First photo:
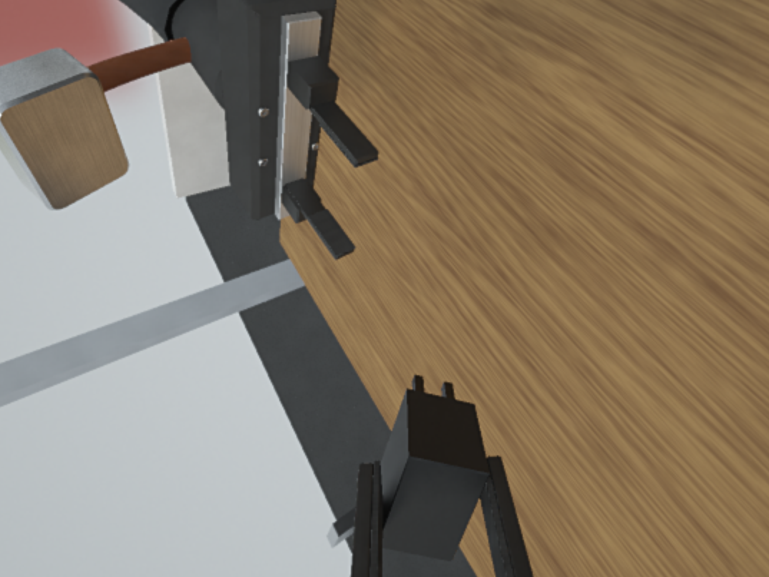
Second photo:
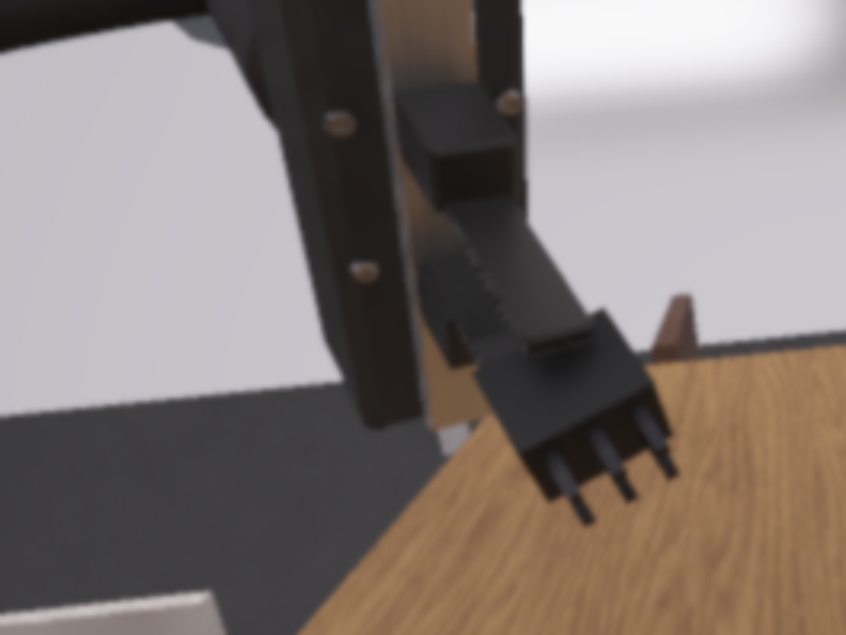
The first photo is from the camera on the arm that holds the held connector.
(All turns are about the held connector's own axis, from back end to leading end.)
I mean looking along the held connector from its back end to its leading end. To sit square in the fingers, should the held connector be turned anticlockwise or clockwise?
anticlockwise
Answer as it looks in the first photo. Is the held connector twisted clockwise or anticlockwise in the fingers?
clockwise
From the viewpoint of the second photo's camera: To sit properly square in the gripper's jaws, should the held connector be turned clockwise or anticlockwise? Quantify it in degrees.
clockwise, 19 degrees
